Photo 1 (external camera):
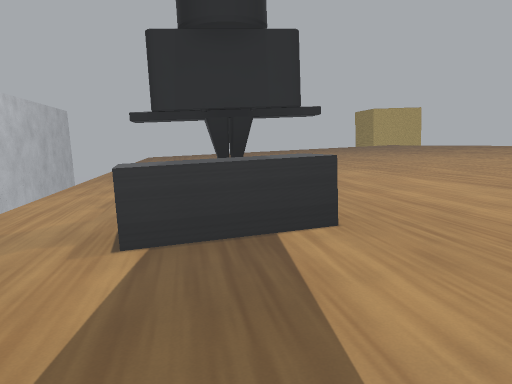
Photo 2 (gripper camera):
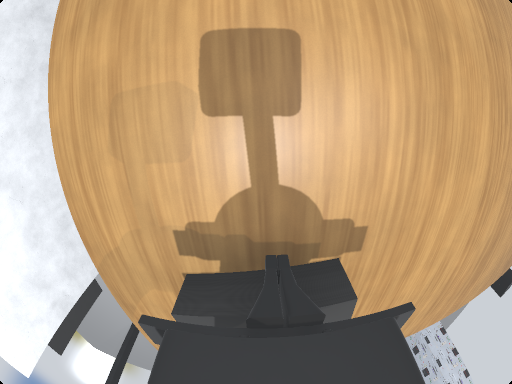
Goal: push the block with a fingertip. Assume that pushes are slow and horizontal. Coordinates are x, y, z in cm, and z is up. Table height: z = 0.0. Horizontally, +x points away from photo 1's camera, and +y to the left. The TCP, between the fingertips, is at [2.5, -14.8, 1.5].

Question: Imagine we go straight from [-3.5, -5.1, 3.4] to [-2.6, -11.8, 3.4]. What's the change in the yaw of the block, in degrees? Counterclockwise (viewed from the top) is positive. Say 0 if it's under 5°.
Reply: 0
